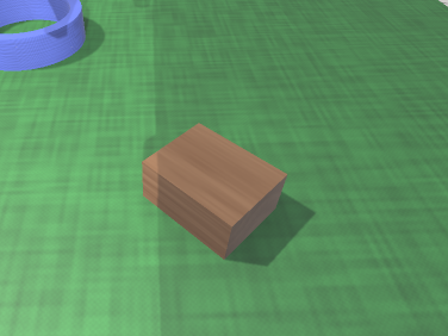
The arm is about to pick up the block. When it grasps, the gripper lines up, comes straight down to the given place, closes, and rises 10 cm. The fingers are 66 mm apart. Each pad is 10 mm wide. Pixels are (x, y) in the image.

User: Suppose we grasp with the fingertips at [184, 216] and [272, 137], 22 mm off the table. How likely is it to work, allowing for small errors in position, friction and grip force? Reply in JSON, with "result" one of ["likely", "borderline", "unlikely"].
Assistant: {"result": "borderline"}
